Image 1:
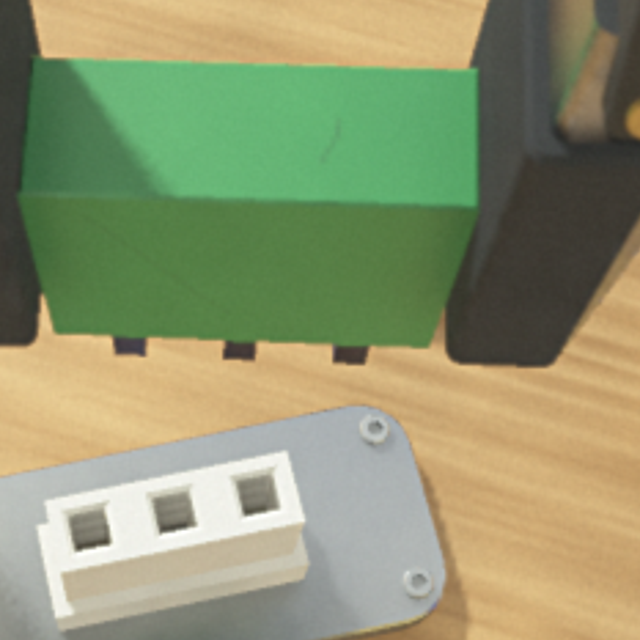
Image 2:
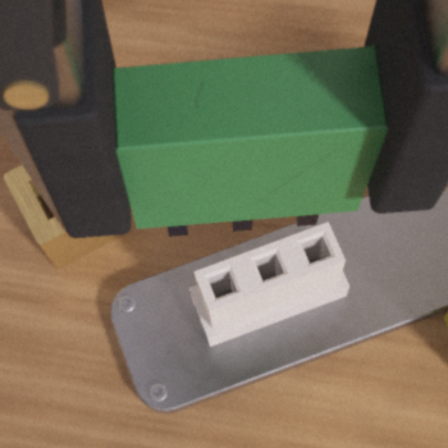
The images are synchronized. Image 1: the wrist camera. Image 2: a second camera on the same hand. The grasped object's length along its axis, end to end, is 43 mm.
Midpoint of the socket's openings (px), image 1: x=174, y=511
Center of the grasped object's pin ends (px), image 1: x=240, y=345
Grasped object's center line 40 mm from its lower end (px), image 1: x=249, y=148
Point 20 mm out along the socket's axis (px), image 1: x=177, y=461
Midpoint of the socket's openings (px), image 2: x=269, y=266
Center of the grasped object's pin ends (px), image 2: x=241, y=221
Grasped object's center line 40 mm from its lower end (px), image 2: x=247, y=107
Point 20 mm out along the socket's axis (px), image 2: x=270, y=235
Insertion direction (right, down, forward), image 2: [0.08, 0.25, 0.96]
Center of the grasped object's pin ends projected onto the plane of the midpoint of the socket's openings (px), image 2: x=245, y=291
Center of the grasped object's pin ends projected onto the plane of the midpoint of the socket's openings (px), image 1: x=220, y=475
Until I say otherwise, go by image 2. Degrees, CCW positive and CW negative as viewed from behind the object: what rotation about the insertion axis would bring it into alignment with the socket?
16°
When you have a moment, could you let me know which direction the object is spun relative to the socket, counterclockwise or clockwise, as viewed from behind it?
Clockwise
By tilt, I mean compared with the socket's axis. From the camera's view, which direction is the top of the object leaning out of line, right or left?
Right
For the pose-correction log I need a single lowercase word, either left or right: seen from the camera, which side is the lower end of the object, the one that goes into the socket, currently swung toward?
left
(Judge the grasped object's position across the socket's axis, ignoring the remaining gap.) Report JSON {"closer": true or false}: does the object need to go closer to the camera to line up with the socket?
{"closer": false}
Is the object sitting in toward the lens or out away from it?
in
